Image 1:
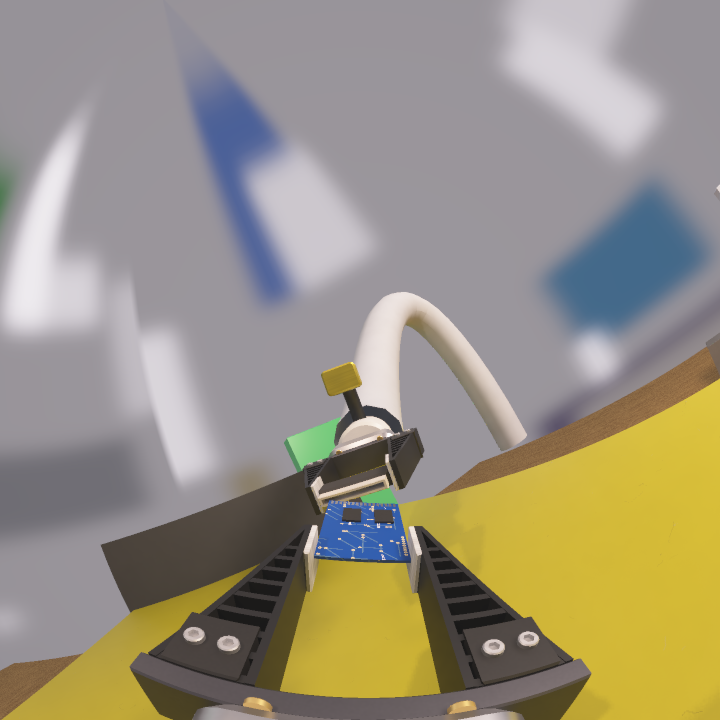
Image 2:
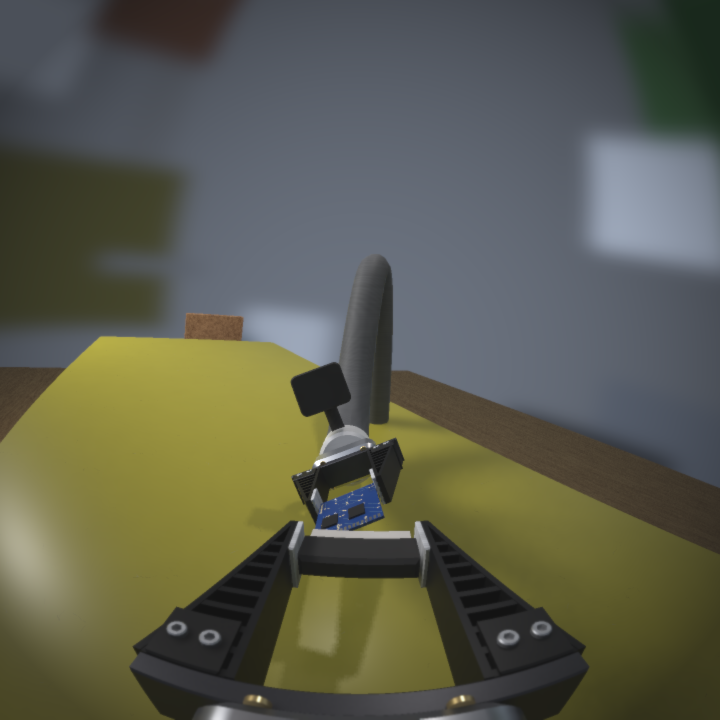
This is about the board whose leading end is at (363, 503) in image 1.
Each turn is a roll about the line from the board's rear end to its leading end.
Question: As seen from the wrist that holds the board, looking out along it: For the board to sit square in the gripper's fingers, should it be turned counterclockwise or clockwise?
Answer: counterclockwise

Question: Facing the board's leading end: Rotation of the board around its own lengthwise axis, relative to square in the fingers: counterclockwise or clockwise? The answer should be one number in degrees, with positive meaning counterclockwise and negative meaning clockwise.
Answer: 2.5
